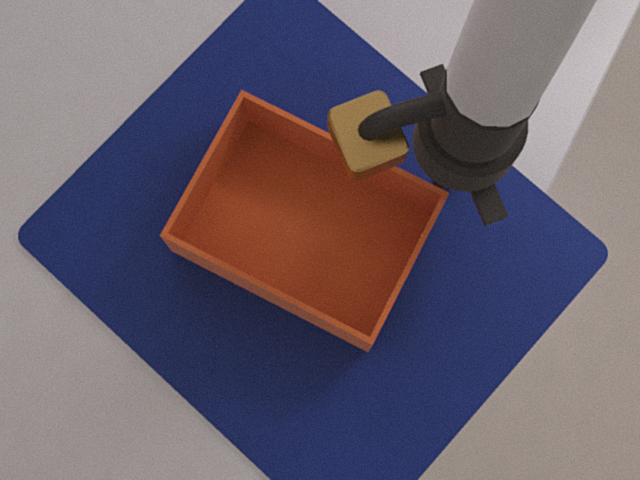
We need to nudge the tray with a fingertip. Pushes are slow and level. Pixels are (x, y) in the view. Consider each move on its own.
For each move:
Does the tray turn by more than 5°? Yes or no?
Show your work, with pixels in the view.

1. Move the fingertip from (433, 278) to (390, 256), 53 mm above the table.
Center of mass: (305, 225)
Looking along the push, its line passes 1 mm right of the center of mass.
That leaves almost no lever to turn it.
Answer: No

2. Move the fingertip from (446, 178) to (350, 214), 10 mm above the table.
Center of mass: (305, 225)
Looking along the push, its line passes 2 mm left of the center of mass.
The fingertip meets that side 42° from head-on, so it slides along it, and the force ends up left of the center of mass.
That turns it clockwise.
Answer: Yes

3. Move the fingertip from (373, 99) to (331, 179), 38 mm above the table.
Center of mass: (305, 225)
Looking along the push, its line passes 3 mm left of the center of mass.
That leaves almost no lever to turn it.
Answer: No

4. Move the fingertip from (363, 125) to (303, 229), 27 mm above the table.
Center of mass: (305, 225)
Looking along the push, its line passes 1 mm left of the center of mass.
That leaves almost no lever to turn it.
Answer: No

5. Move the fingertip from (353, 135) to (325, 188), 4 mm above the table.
Center of mass: (305, 225)
Looking along the push, its line passes 2 mm right of the center of mass.
That leaves almost no lever to turn it.
Answer: No
